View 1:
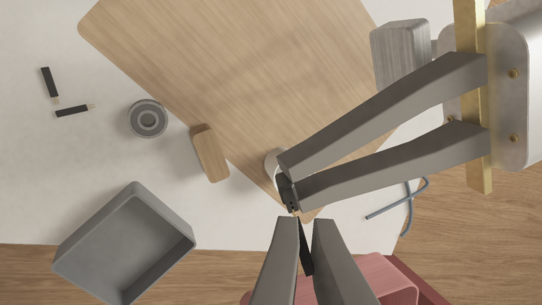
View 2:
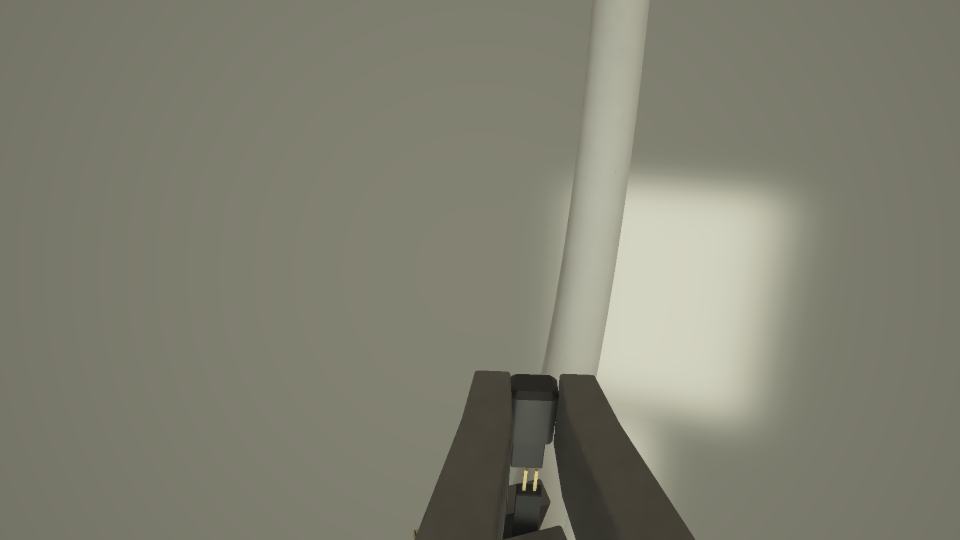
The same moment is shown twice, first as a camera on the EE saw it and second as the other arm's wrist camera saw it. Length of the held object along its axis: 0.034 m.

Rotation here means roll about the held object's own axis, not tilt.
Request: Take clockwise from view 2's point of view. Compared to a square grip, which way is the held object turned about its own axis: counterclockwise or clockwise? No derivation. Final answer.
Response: clockwise
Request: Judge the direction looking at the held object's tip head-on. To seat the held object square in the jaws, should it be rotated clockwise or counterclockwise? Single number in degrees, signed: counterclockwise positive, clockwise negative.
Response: 20.9
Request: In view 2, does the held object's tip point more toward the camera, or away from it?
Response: toward
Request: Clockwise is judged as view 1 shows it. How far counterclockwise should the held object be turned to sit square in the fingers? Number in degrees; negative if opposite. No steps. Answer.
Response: -20.9
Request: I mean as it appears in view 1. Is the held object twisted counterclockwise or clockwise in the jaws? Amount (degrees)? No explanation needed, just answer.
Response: counterclockwise, 20.9°
